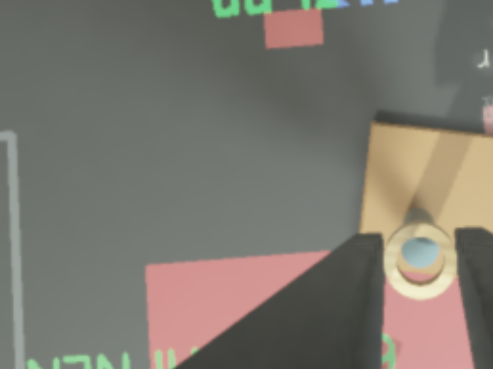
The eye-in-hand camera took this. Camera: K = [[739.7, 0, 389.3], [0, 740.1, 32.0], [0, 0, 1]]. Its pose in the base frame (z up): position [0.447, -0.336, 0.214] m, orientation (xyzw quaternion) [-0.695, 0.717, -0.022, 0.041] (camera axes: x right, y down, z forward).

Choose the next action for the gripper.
It's lined up and straight, so push it straight on.

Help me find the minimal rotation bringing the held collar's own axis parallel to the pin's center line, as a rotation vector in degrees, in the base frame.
[0, 0, 0]

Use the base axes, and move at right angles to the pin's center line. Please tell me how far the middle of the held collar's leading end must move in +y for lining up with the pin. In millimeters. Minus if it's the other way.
-0.1

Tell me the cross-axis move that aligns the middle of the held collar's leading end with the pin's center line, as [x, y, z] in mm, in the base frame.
[0.0, -0.1, 0.0]

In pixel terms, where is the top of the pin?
[419, 248]

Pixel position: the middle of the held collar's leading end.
[420, 256]

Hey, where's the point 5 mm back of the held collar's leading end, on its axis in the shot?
[420, 260]

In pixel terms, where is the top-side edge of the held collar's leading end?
[419, 220]

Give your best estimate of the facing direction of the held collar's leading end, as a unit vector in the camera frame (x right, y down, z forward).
[0.03, 0.09, 1.00]

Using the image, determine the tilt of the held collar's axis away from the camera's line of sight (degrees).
12°

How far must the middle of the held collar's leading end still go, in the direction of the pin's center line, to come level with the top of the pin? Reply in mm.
Unclear from nearly end-on: about 0 to 14 mm. A side view would settle it.

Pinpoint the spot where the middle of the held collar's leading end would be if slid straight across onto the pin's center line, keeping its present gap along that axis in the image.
[420, 256]

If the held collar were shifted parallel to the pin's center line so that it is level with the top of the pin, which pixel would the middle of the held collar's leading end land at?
[419, 248]

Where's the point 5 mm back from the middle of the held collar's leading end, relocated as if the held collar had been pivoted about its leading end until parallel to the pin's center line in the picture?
[420, 260]
